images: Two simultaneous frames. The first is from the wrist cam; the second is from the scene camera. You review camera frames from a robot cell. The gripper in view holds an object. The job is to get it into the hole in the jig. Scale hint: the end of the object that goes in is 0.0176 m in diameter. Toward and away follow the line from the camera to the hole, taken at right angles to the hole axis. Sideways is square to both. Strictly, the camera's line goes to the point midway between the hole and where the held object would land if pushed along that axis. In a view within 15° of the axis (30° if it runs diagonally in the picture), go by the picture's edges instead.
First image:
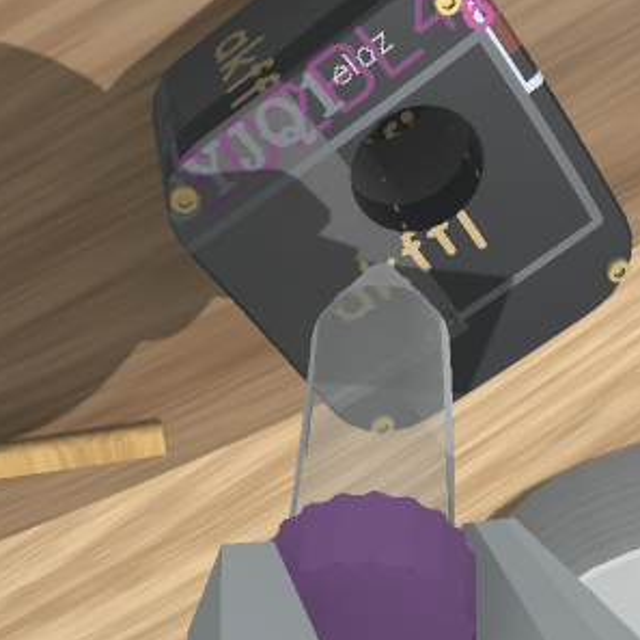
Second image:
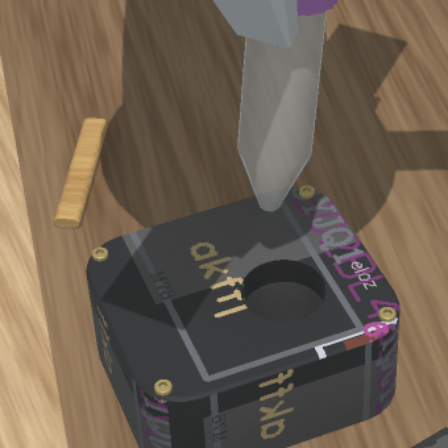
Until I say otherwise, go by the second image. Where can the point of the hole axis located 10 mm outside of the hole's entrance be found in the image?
(282, 261)

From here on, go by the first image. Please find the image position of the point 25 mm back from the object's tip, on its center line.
(379, 391)

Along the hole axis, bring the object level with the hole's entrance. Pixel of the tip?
(354, 206)

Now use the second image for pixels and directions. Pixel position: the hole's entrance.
(283, 290)

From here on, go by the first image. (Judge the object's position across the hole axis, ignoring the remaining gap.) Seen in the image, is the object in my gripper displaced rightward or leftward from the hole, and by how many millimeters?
Leftward, 11.0 mm

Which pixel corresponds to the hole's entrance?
(418, 170)

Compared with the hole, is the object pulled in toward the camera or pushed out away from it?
Pushed out

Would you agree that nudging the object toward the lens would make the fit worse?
No

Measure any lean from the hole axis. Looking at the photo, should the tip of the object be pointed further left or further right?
It should be pointed further left.

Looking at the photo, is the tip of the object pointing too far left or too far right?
It's pointing too far right.

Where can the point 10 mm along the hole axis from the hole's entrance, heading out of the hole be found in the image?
(436, 206)

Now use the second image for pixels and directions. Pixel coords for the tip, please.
(269, 206)

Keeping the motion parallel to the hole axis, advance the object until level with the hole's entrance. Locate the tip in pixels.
(270, 259)

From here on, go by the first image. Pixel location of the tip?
(381, 277)

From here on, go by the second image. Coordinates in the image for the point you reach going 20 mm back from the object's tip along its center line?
(275, 133)
